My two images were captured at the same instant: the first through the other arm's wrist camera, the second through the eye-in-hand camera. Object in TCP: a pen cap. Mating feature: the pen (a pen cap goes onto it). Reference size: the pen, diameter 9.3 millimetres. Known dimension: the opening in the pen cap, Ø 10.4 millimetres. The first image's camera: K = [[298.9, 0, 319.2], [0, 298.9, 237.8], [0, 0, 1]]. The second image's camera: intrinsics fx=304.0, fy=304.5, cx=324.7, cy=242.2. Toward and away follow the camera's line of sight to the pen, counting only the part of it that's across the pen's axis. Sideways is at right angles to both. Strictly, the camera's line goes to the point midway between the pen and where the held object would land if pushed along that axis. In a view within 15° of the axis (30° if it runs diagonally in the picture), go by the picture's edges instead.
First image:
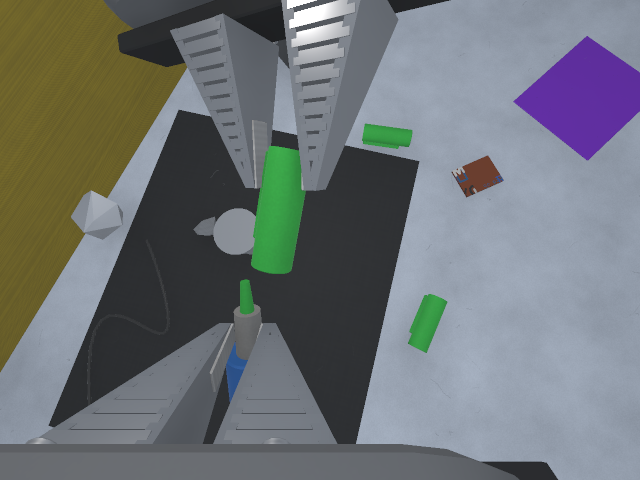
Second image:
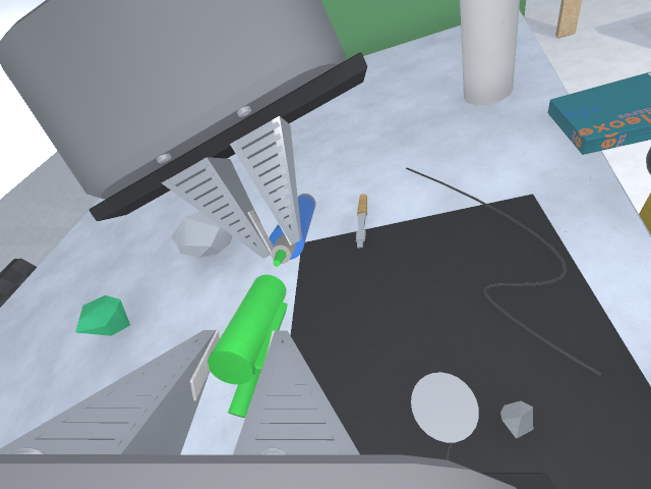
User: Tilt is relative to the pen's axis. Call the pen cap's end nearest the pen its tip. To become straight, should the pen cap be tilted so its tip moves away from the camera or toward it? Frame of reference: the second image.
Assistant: It should be tilted so its tip moves away from the camera.

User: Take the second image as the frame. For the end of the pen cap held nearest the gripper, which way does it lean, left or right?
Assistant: left

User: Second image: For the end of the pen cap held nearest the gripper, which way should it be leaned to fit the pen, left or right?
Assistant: right

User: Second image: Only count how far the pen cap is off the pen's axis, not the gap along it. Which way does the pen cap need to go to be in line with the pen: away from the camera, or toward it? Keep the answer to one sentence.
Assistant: It needs to go toward the camera.

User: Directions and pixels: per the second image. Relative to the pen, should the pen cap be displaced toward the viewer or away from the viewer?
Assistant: Toward the viewer

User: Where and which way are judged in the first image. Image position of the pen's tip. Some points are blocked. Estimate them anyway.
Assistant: (244, 281)

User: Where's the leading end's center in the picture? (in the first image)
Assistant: (271, 267)

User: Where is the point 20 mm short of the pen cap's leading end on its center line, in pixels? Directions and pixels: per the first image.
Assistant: (281, 208)

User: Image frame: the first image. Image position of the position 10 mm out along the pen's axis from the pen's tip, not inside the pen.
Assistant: (242, 251)

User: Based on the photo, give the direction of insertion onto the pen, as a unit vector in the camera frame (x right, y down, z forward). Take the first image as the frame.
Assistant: [0.00, 0.95, 0.30]

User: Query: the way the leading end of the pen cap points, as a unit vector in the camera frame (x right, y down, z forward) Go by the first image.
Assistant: [-0.19, 0.96, 0.19]

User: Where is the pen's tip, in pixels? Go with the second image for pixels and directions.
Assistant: (276, 263)

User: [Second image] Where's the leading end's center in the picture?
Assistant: (269, 288)

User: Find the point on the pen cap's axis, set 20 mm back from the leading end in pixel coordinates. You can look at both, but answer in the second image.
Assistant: (252, 323)

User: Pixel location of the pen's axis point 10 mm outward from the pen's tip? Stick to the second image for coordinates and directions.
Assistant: (271, 273)

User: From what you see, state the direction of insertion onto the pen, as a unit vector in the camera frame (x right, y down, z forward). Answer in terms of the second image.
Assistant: [0.02, -0.29, 0.96]

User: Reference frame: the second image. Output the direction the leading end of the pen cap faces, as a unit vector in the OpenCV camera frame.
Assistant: [0.14, -0.46, 0.88]

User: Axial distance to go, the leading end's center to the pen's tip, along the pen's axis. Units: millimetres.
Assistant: 2 mm

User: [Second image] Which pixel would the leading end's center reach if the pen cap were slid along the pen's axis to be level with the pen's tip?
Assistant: (270, 287)

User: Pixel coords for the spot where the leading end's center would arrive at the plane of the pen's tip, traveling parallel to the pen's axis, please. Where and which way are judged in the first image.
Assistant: (271, 271)
